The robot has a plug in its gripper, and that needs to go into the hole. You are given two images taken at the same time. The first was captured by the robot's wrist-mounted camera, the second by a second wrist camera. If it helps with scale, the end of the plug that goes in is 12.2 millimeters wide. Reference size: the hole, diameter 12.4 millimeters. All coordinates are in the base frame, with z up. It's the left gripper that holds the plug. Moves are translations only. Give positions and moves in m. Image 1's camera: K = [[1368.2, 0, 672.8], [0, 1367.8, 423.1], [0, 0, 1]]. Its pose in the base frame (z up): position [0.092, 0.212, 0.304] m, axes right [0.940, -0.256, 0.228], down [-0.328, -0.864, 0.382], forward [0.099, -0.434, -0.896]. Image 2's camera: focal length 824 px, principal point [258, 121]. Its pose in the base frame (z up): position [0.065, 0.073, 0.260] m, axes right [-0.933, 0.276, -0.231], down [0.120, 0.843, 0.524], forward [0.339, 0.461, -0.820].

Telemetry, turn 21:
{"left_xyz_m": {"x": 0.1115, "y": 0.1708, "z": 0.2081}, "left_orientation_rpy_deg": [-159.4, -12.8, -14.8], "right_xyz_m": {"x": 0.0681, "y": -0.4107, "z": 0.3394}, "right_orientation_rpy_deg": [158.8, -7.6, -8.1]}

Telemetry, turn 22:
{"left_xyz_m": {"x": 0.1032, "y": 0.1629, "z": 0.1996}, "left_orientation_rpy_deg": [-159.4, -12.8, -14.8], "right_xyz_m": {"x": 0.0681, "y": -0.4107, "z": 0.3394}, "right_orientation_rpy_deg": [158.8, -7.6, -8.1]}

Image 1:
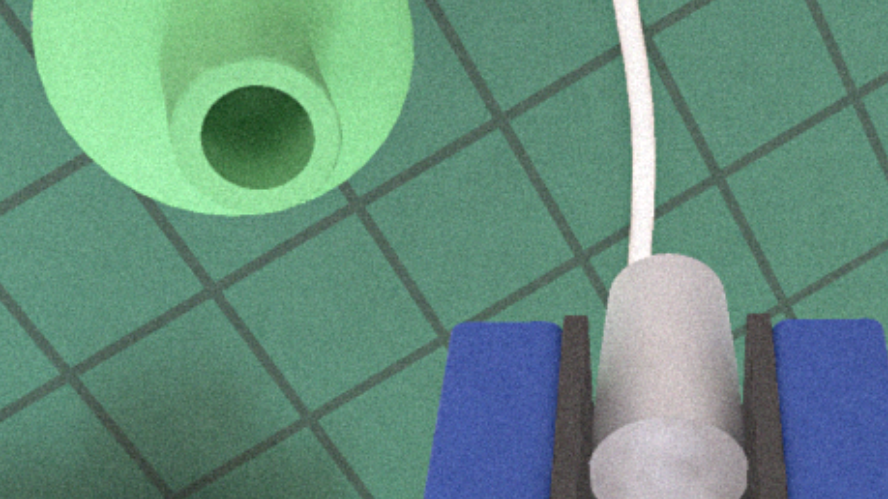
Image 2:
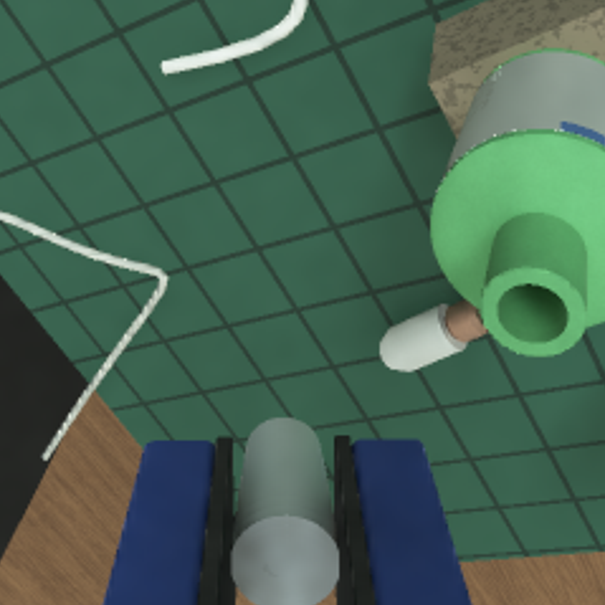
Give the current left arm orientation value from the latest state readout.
[-159.4, -12.8, -14.8]

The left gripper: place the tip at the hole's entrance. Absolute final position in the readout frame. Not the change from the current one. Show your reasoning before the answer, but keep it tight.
Now at {"x": 0.1032, "y": 0.1629, "z": 0.1996}
Move by {"x": -0.0336, "y": 0.0175, "z": -0.0435}
x: 0.1032 - 0.0336 = 0.0696
y: 0.1629 + 0.0175 = 0.1804
z: 0.1996 - 0.0435 = 0.1561
So: {"x": 0.0696, "y": 0.1804, "z": 0.1561}

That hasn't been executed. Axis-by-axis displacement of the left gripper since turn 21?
{"x": -0.0083, "y": -0.0079, "z": -0.0085}

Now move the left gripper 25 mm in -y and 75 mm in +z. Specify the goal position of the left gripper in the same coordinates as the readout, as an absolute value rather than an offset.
{"x": 0.1032, "y": 0.1379, "z": 0.2746}
